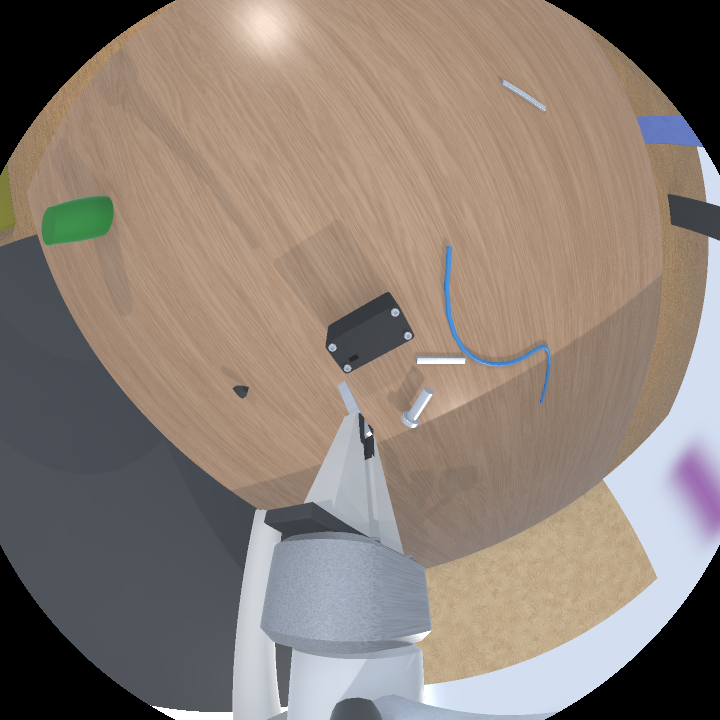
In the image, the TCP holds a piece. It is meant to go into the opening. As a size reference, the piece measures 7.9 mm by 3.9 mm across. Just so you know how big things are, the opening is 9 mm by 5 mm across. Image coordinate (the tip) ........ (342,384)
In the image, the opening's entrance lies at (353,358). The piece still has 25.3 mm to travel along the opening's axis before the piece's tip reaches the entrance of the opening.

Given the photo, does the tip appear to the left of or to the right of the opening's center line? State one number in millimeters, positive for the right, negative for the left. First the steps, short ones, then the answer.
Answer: Tip at (342,384), opening at (353,358)
Gap along the axis ≈ 25.3 mm
Pushed straight in, it lands at (342,368)
Its miss has a component of 11.6 px to the left
Scale that way ≈ 1.12 px/mm
Offset = 11.6 / 1.12 = 10.4 mm
=> -10.4
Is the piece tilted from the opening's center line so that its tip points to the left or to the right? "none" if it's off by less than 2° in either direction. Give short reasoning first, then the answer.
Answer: Tip at (342,384)
50 mm back along its center line: (361,425)
If it were straight, that would be at (342,427)
The difference has a component of 19.0 px to the right
At about 1.51 px/mm, that's 19.0 / 1.51 = 12.6 mm
Its rear end leans asin(12.6 / 50) = 15° that way, so its tip points to the left
=> Left
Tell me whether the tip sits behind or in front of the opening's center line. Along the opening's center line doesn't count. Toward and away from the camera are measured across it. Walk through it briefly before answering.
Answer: Tip at (342,384), opening at (353,358)
Gap along the axis ≈ 25.3 mm
Pushed straight in, it lands at (342,368)
Its miss has a component of 9.5 px away from the viewer
Scale that way ≈ 0.96 px/mm
Offset = 9.5 / 0.96 = 9.9 mm
=> Behind
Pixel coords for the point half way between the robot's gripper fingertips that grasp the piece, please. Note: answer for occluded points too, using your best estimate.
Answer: (359,424)
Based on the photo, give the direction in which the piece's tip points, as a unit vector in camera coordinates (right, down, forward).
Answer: [-0.31, -0.48, 0.82]
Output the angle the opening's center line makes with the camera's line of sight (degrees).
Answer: 29
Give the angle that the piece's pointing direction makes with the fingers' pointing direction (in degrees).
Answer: 18
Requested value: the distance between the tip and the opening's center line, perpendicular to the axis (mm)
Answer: 14.3
